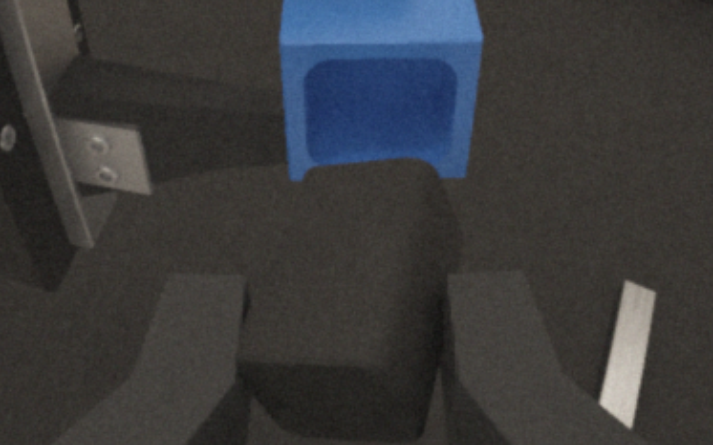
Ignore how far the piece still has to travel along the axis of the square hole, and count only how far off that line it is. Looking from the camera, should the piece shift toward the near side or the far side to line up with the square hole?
Near side

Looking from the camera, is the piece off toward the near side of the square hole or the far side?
Far side

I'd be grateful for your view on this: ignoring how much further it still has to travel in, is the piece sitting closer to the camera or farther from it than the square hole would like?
farther

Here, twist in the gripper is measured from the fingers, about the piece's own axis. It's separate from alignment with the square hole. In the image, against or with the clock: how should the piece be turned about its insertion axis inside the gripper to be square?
with the clock

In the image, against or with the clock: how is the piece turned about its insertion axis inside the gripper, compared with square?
against the clock

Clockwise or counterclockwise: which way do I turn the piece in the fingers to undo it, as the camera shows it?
clockwise

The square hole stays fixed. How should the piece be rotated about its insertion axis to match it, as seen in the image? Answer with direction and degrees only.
clockwise 21 degrees

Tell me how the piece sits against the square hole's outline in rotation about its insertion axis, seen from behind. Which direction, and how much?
Counterclockwise, 21 degrees

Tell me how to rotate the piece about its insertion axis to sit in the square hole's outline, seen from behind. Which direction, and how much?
Clockwise, 21 degrees

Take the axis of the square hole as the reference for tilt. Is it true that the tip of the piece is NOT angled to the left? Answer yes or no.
yes

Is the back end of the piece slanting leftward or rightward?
It slants leftward.

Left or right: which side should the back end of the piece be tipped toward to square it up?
Right
